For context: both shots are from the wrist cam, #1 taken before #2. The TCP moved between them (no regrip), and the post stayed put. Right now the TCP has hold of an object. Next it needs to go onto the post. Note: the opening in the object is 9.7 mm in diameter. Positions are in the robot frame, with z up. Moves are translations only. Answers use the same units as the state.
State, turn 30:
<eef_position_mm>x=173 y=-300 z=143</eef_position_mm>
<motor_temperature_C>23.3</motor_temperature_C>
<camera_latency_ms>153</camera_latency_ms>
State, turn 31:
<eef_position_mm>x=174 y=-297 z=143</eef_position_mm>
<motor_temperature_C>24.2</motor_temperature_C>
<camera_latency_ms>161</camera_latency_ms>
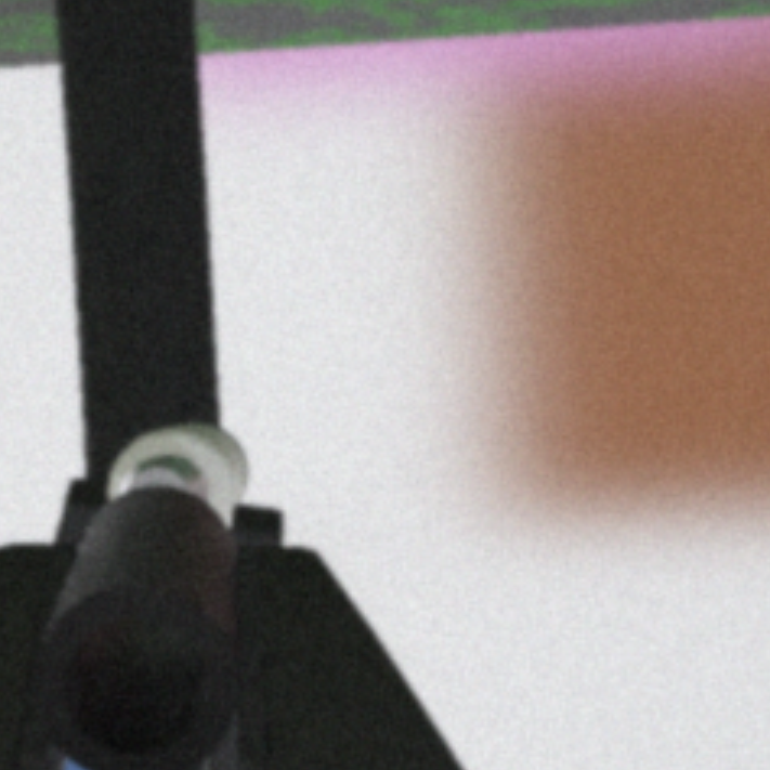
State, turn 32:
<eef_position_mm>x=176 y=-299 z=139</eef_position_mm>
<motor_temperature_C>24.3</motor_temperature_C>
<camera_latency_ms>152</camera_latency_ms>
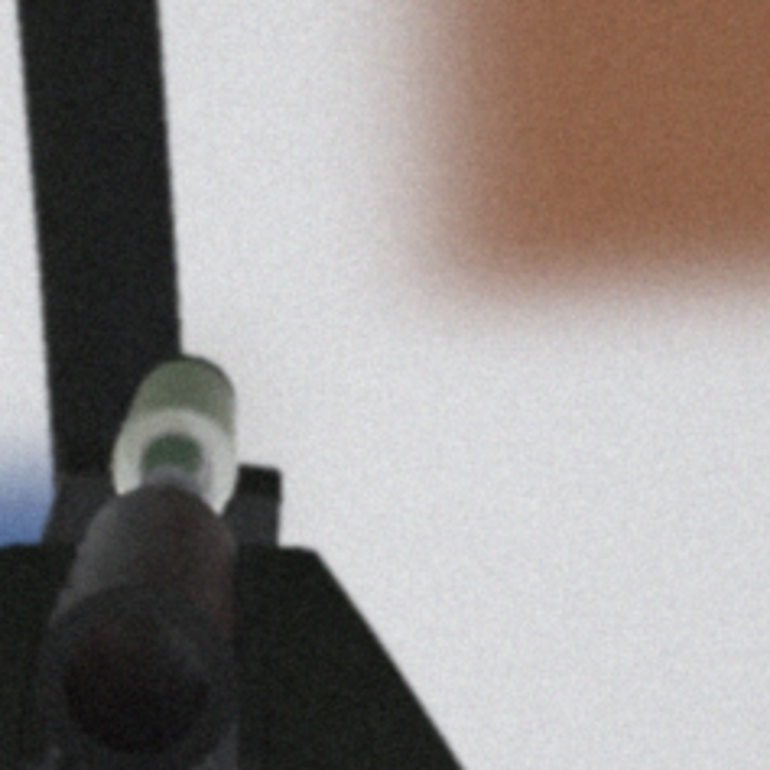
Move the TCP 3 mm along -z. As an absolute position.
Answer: x=176 y=-299 z=136
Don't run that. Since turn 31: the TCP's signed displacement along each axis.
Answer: x=2 y=-2 z=-4
